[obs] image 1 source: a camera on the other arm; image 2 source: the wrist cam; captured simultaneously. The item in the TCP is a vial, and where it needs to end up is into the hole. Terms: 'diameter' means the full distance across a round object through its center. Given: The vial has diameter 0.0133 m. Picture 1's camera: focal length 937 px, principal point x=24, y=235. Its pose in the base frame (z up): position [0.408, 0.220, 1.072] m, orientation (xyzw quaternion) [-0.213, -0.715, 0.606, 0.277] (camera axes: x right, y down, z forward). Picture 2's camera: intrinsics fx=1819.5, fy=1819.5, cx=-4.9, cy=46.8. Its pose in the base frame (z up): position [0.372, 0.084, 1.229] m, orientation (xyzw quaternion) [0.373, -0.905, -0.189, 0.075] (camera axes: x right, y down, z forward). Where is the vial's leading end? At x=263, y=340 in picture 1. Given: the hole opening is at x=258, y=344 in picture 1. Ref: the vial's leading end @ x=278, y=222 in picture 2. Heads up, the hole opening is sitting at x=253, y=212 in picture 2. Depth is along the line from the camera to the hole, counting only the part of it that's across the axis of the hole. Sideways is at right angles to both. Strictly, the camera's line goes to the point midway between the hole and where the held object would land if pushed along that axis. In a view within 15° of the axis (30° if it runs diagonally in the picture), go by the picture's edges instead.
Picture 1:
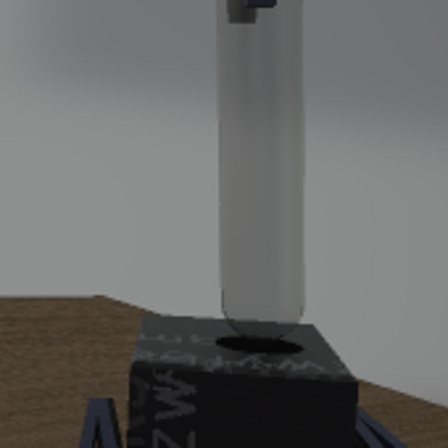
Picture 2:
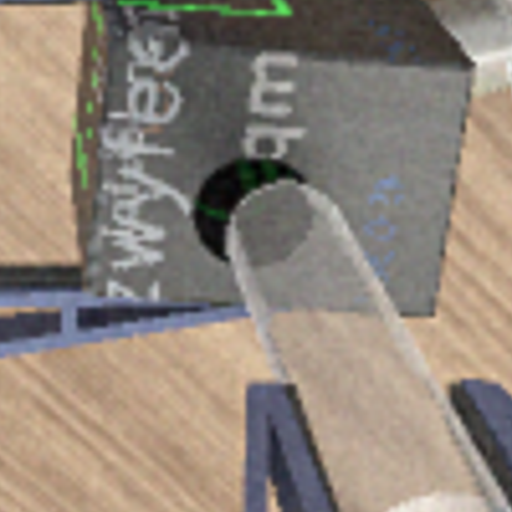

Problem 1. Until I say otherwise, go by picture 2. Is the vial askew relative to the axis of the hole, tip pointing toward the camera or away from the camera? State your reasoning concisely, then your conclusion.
If it were straight, the vial would be seen about 25° from end-on
It's seen about 21° from end-on
Its tail end leans 25 - 21 = 4° toward the camera, so its tip points away from the camera
=> away
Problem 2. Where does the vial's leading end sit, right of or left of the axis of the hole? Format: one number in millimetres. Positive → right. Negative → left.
2.2
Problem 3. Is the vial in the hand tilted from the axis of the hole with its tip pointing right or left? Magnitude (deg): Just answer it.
left, 1°
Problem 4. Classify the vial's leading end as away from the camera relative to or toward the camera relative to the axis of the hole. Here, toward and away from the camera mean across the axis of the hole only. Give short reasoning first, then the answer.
Picture 2: tip at x=278, y=222, hole at x=253, y=212
Picture 1: tip at x=263, y=340, hole at x=258, y=344
Let g be the gap along the axis, d the offset away from picture 2's camera, and s the offset to the right in picture 2
s ≈ 2.2 mm
In picture 2 it looks 2.0 mm out along the axis: 0.41 g + 0.91 d - 0.01 s = 2.0
In picture 1 it looks 0.8 mm out along the axis: 0.98 g + 0.1 d + 0.17 s = 0.8
Solving: g = 0.2 mm, d = 2.1 mm
=> away
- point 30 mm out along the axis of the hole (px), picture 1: x=269, y=157
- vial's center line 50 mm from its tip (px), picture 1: x=259, y=29
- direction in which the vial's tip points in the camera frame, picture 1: [0.03, 1.00, 0.09]
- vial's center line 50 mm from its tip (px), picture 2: x=364, y=406
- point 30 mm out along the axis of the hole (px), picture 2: x=295, y=329
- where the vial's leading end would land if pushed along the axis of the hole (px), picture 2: x=277, y=221
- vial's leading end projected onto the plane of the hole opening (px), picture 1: x=262, y=341
